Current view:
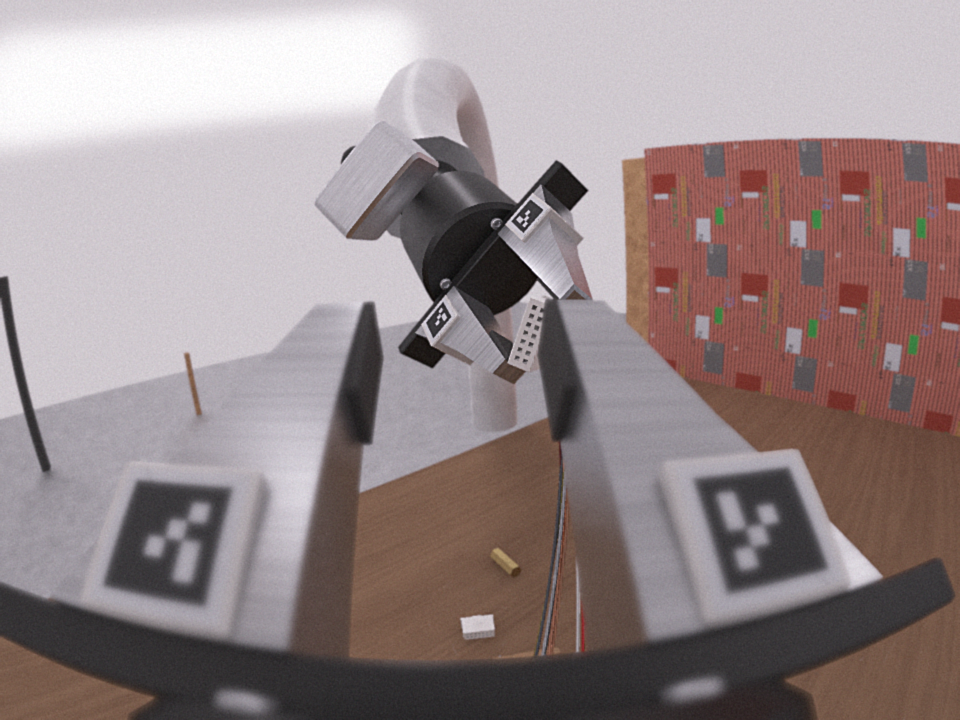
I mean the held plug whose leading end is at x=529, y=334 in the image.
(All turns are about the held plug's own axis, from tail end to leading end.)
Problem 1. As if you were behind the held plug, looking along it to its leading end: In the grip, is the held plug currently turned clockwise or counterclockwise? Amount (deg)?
clockwise, 23°

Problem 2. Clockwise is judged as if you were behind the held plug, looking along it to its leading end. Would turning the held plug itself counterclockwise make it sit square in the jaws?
yes
